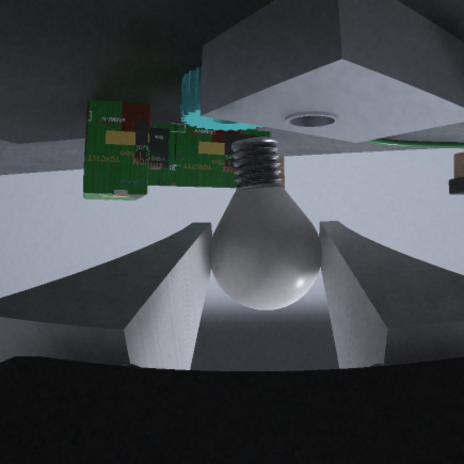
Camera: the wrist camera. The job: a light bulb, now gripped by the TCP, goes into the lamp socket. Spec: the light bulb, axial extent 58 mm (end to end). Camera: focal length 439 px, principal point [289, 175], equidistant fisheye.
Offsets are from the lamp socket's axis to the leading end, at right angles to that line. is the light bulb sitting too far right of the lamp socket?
no

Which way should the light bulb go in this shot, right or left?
It should go right.

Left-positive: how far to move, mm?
-22 mm

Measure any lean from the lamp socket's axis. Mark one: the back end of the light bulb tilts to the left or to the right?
right

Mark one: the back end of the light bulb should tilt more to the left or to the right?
left

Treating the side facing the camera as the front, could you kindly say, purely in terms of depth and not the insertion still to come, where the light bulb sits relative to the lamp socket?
In front of it

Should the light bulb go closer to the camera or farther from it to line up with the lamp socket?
Farther

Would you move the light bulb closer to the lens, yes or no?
No
